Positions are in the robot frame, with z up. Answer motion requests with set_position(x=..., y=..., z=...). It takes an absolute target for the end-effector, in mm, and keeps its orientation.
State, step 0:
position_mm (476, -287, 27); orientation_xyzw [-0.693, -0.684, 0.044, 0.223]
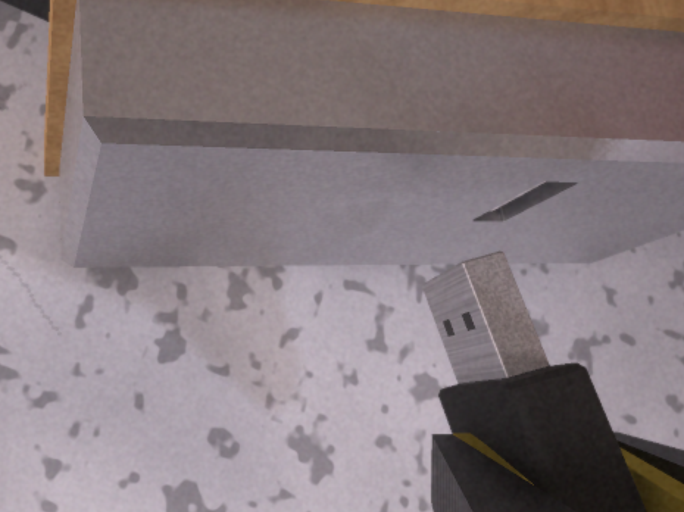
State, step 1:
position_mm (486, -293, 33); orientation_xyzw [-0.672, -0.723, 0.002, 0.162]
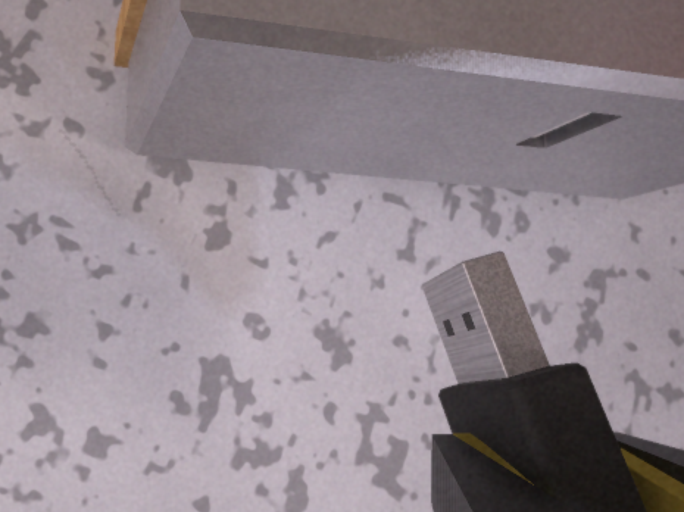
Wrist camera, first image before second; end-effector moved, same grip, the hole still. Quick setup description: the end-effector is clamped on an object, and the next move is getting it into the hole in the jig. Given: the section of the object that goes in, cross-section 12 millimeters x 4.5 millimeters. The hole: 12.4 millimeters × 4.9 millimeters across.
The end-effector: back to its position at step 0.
set_position(x=476, y=-287, z=27)
